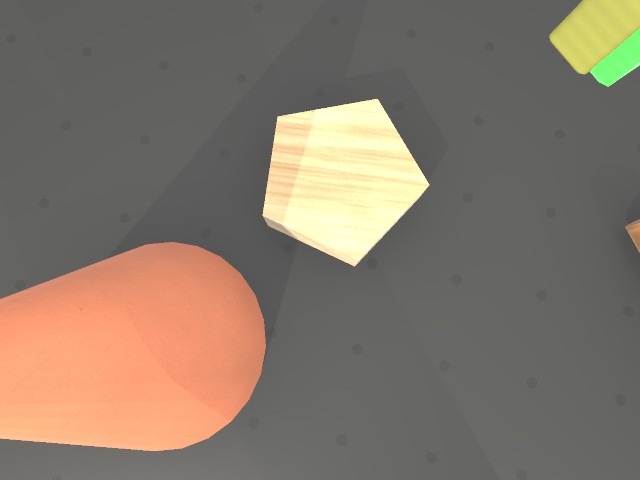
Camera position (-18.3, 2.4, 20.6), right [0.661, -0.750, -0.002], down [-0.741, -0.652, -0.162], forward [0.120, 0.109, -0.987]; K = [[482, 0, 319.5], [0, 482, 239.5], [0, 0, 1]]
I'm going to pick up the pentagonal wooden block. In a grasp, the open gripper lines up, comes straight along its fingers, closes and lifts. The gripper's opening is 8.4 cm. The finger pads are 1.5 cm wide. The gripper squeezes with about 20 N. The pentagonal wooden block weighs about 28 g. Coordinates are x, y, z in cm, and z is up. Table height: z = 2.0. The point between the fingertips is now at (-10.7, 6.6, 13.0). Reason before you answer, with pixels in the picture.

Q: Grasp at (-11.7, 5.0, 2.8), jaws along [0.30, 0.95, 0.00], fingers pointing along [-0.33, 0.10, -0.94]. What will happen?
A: Open fingertips: (326, 60) and (443, 237)
Their height above the table: 0.8 cm
Way in: clear.
The fingers overlap it by 1.2 cm from their tips.
Width at the pads: 4.2 cm
Once gripped, the pads press on it about 20° from head-on.
Weight: about 28 g
Center of mass: (340, 181)
The pads can hold that.
Answer: It's held firmly, and lifts cleanly.
